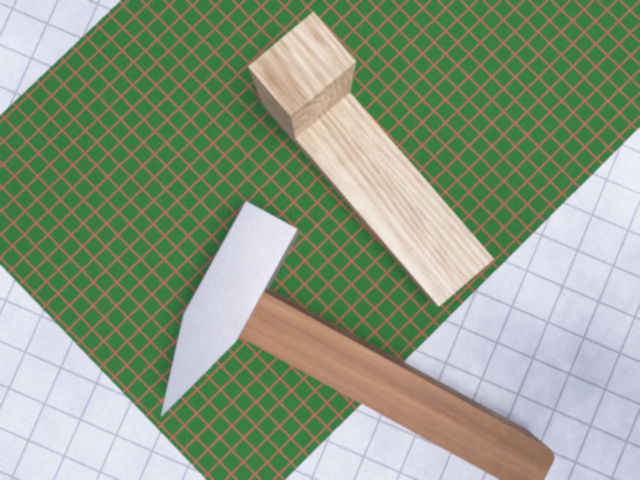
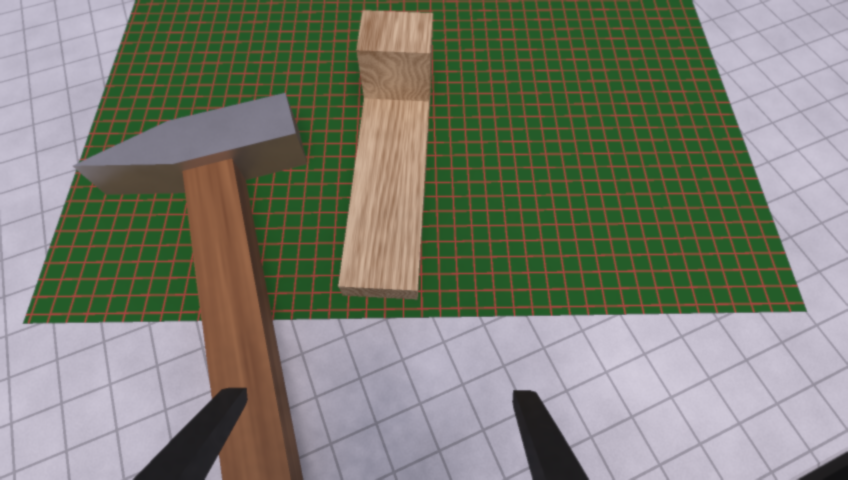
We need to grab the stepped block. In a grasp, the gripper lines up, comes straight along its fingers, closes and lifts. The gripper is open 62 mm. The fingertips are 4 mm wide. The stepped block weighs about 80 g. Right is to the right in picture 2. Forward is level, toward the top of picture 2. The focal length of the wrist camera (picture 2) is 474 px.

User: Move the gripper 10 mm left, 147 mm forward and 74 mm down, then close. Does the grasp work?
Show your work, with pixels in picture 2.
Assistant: Open fingertips: (322, 109) and (445, 111)
Their height above the table: 51 mm
Way in: clear.
Between the pads: nothing. They close 46 mm short of it.
Answer: No

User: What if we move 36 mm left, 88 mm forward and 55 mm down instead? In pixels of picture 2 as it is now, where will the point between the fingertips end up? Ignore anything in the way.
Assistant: (313, 190)

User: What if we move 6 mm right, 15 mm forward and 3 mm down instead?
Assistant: (407, 336)

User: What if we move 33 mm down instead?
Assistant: (388, 408)

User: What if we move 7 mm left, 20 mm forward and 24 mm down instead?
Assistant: (365, 336)
